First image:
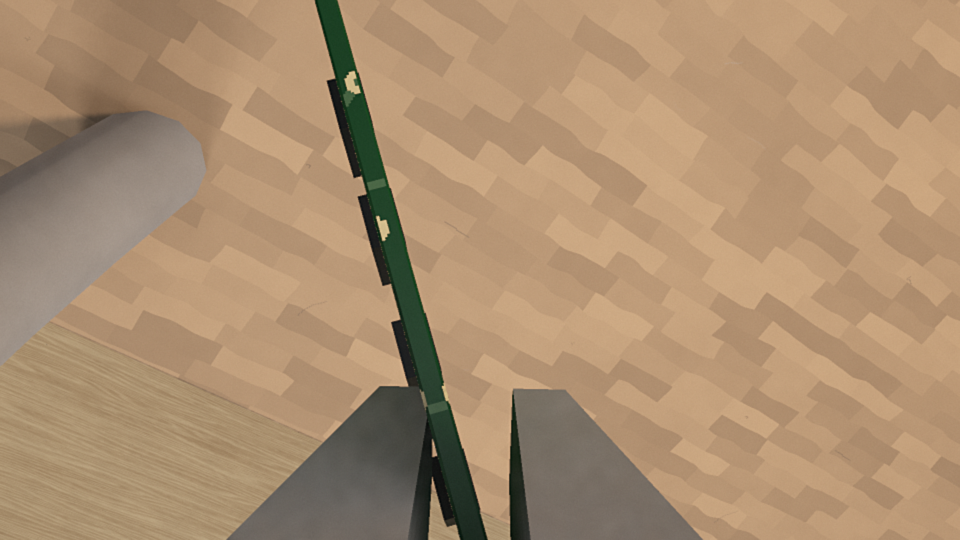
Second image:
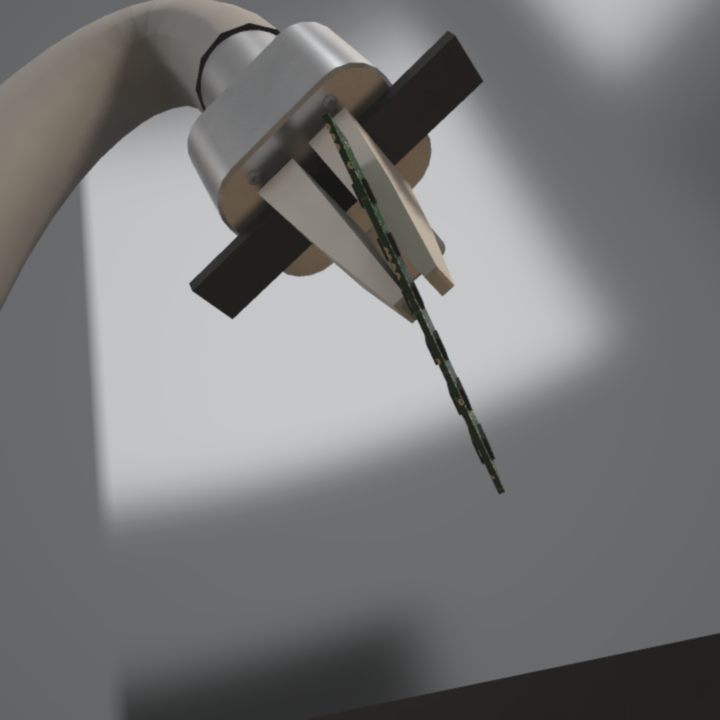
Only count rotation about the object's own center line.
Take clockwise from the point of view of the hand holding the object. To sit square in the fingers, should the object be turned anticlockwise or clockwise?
Clockwise
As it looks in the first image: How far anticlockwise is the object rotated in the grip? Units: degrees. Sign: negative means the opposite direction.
17
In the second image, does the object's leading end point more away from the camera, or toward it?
Toward
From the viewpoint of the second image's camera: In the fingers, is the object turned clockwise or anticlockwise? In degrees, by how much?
17° clockwise
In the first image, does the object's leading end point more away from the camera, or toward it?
Away
